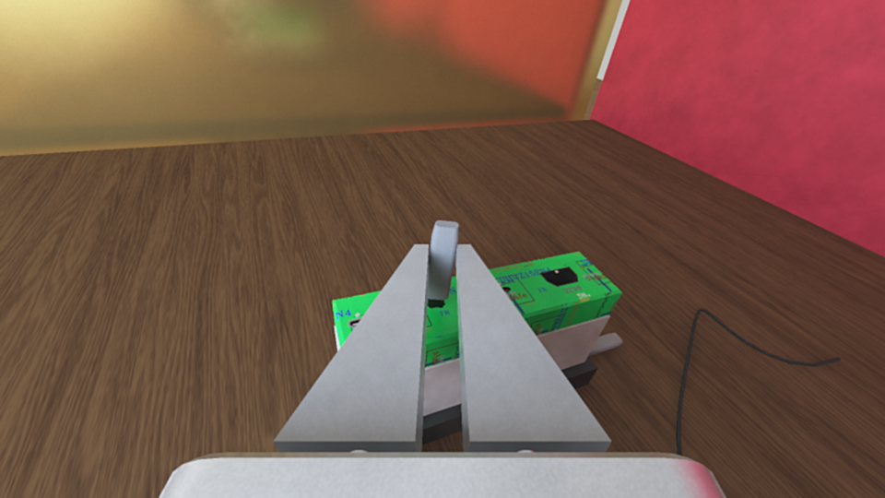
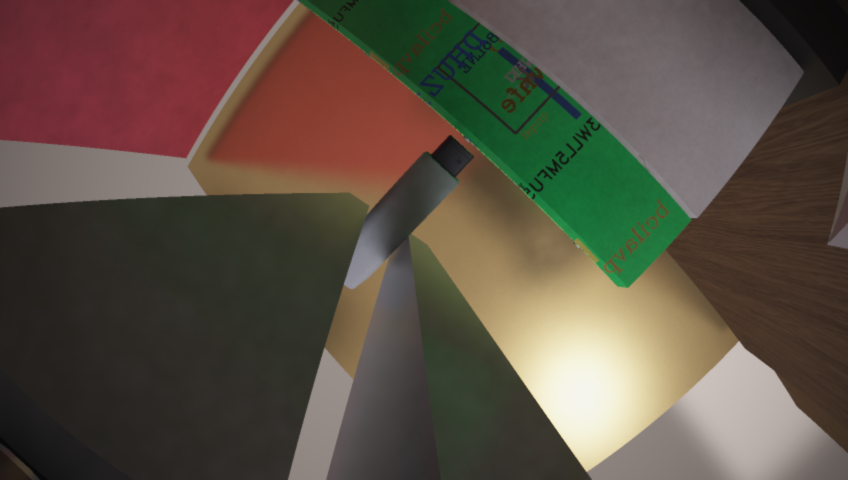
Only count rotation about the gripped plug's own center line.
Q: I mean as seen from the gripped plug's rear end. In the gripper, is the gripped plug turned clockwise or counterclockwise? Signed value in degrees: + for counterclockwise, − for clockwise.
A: 0
